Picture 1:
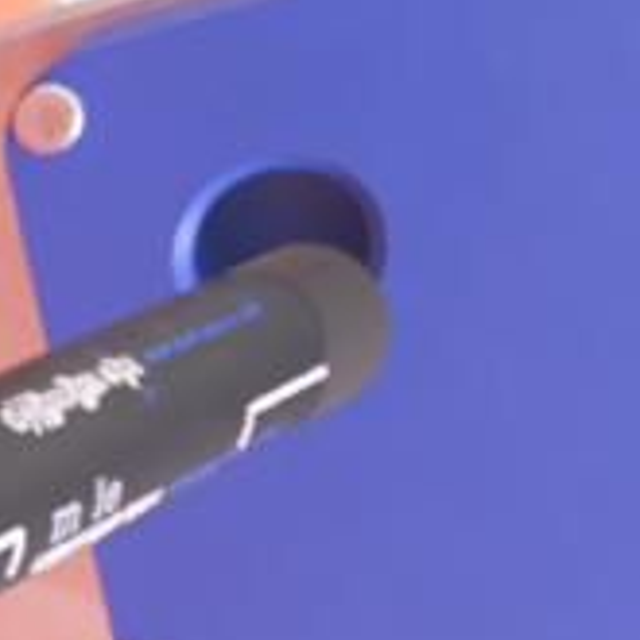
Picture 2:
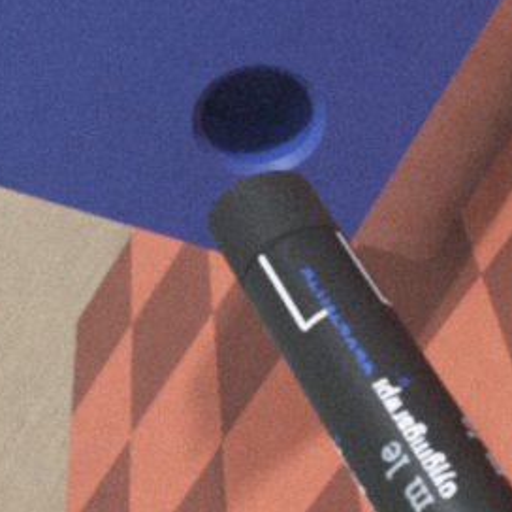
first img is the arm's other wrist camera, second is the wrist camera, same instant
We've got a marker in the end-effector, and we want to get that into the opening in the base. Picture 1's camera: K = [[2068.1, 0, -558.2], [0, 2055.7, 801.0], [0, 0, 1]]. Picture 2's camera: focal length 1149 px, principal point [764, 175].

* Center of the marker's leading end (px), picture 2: [258, 205]
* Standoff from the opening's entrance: 31.8 mm
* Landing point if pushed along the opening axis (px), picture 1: [327, 249]

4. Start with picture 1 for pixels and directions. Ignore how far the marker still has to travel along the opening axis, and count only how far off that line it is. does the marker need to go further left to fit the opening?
yes

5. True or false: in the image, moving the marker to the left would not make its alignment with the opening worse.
True
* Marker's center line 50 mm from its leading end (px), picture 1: [16, 471]
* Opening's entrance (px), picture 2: [260, 121]

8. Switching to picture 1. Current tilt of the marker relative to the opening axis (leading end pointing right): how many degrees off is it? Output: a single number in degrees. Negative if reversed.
+21.2

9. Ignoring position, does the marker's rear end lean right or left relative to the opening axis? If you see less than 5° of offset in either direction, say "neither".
Left
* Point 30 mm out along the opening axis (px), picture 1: [255, 326]
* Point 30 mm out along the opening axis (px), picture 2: [286, 212]

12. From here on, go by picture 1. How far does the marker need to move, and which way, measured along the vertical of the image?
1.1 mm toward the bottom

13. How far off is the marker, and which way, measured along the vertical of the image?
1.1 mm toward the top
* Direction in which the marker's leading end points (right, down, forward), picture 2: [-0.62, -0.64, 0.46]
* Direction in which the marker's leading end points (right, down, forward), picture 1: [0.70, -0.37, 0.61]
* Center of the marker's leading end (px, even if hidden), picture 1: [310, 325]
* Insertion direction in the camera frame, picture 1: [0.40, -0.43, 0.81]
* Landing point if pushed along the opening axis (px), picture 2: [234, 108]
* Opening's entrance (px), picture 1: [277, 255]
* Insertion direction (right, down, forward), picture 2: [-0.46, -0.48, 0.75]
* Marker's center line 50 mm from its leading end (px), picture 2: [425, 470]

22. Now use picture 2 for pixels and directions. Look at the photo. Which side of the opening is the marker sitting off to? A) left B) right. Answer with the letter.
A

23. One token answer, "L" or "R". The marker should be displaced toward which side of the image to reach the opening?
R
